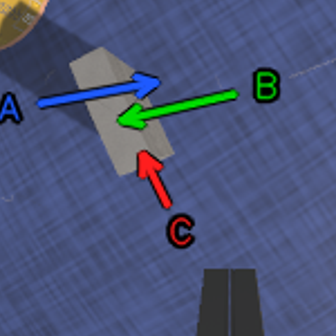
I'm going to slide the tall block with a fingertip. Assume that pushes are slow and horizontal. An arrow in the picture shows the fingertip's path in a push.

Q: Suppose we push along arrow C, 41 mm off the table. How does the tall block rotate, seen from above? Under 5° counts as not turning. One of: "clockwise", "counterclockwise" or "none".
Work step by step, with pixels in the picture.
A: The push goes from (167, 204) to (142, 155).
In the picture, it goes mostly up.
The center of mass is at (128, 114). Projected to the push's height, it's at (121, 113).
The push's line passes through the center of mass.
Pushing up, through the center of mass, slides it with almost no turn.
Answer: none
